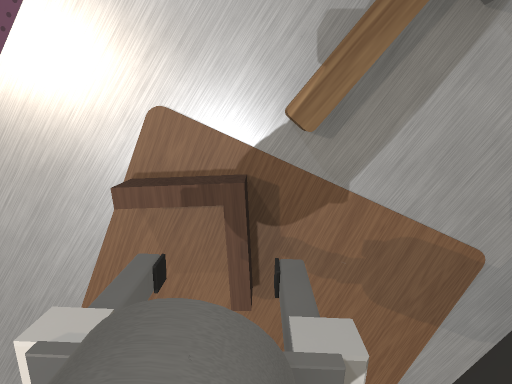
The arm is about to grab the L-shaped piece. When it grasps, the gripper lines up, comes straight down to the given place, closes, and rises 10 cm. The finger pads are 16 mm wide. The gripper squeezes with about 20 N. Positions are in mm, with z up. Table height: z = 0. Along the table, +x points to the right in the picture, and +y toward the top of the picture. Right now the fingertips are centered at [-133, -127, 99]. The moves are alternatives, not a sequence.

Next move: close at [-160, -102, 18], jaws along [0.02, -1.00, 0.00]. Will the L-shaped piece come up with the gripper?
Yes.

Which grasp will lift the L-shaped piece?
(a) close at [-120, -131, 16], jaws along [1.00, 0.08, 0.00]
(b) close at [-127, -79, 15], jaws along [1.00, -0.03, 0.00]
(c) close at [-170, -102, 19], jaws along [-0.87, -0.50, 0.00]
(a)

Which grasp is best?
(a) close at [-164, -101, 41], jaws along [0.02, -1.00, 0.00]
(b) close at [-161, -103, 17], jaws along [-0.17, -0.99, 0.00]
(b)

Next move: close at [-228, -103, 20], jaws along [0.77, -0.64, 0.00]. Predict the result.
A finger catches its edge, and pushes it aside.

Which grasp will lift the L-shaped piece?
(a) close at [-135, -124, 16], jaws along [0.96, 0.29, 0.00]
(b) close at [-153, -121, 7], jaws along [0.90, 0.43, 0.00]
(a)

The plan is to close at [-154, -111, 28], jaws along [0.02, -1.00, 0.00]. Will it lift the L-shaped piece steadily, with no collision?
Yes

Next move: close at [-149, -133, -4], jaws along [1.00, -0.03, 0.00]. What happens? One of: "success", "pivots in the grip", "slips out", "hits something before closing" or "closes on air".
hits something before closing
